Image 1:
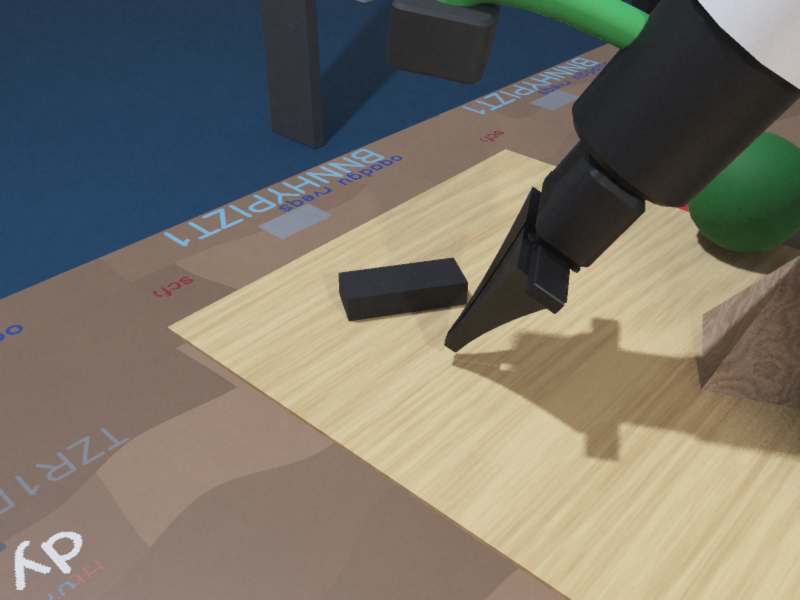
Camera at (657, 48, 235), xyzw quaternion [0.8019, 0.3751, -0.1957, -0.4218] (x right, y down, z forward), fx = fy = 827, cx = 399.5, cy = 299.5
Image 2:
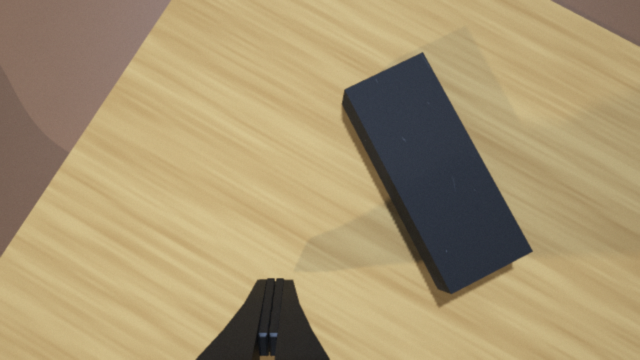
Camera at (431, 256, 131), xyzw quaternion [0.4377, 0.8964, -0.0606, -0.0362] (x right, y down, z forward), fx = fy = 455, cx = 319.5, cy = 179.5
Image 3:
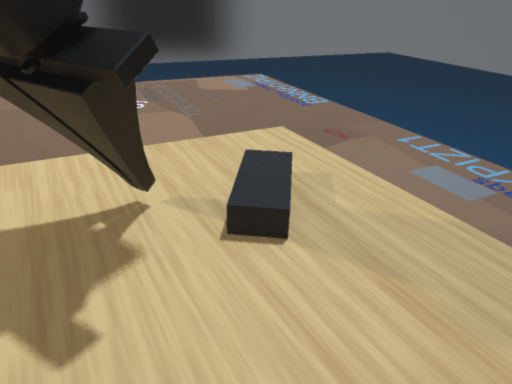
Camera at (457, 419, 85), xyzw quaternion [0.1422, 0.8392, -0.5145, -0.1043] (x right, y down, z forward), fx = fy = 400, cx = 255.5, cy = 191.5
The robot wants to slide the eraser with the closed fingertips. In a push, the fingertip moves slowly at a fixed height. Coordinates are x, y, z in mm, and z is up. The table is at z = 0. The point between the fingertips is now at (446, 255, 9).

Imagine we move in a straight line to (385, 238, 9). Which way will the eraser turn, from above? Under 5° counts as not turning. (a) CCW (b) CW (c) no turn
b
